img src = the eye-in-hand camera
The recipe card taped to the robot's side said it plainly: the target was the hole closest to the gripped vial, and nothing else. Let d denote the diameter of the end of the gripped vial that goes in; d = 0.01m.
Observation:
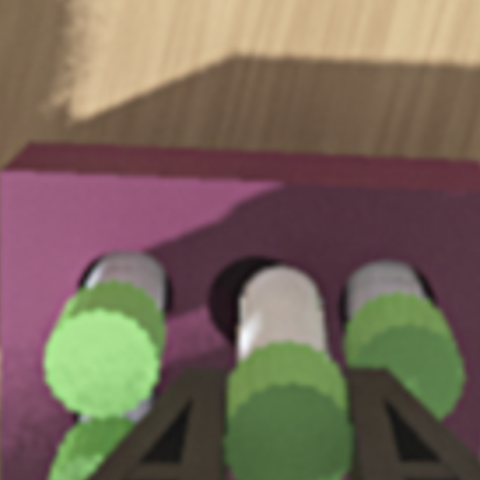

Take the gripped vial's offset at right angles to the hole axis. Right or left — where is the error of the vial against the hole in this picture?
Right
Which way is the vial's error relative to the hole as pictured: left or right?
Right
